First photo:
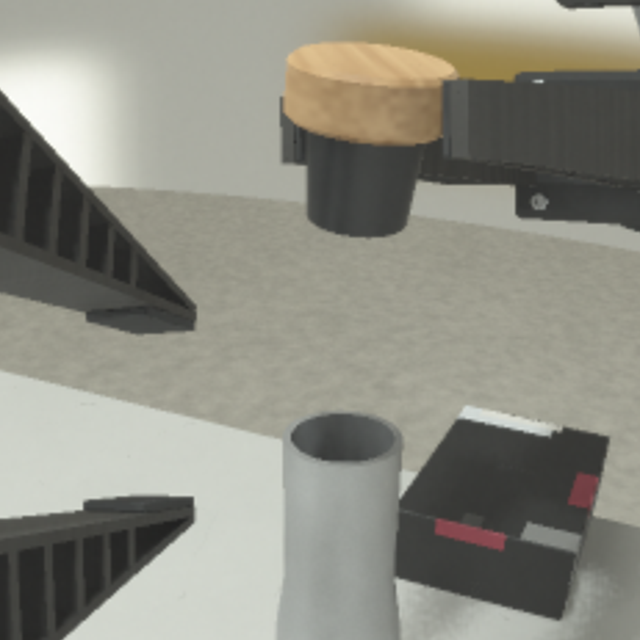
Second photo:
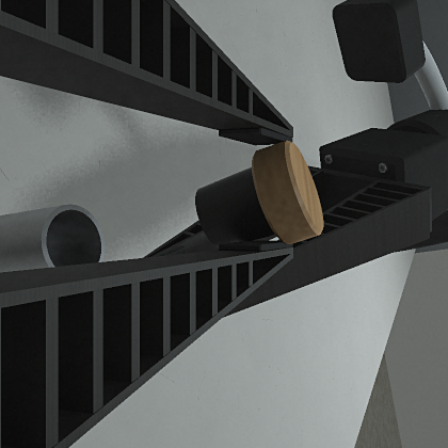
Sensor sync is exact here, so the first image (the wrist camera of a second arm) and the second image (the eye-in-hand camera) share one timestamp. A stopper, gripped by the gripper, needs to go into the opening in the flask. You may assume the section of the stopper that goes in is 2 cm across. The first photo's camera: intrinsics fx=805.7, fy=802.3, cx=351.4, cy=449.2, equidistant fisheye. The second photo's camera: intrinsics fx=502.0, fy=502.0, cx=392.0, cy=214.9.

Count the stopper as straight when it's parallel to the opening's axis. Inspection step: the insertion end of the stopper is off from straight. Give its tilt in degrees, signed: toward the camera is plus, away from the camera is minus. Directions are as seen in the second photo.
7°
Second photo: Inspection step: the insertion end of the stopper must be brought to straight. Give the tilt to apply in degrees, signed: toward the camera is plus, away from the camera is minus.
-7°
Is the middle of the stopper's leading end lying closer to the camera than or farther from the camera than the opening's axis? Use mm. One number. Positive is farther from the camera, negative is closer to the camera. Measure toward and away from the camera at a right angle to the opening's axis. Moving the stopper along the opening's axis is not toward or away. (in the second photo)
-0.2
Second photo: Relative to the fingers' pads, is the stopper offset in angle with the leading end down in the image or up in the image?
Down
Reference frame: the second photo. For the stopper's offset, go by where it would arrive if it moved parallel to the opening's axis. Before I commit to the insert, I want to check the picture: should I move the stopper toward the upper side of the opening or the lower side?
Move it toward the lower side in the picture.
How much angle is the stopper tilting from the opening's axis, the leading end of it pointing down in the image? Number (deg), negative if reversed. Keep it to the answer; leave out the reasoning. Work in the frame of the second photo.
9
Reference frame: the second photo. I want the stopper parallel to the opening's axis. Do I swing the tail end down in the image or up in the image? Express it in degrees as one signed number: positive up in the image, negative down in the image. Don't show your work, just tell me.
-9
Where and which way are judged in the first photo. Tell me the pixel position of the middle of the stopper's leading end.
(356, 216)
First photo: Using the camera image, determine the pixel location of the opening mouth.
(342, 436)
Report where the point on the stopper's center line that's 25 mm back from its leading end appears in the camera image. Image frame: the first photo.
(371, 80)
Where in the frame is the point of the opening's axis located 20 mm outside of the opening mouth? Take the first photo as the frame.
(345, 343)
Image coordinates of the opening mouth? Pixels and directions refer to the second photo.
(75, 243)
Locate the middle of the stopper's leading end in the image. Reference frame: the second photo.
(211, 217)
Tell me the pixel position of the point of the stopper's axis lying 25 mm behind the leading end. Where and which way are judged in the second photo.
(294, 190)
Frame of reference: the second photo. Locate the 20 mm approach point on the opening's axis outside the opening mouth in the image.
(135, 234)
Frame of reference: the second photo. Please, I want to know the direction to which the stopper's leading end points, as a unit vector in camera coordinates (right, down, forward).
[-0.95, 0.31, 0.04]
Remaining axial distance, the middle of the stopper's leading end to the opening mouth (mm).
44.6 mm
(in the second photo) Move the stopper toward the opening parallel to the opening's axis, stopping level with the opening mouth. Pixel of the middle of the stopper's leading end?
(74, 238)
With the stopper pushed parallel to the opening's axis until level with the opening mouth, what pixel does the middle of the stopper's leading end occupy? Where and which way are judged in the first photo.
(349, 438)
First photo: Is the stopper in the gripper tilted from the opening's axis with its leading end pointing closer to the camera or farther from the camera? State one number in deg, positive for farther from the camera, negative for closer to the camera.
11
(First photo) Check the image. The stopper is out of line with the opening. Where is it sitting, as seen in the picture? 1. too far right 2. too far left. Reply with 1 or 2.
1
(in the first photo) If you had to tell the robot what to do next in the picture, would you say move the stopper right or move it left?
I'd say move it left.
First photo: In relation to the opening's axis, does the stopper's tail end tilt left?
No
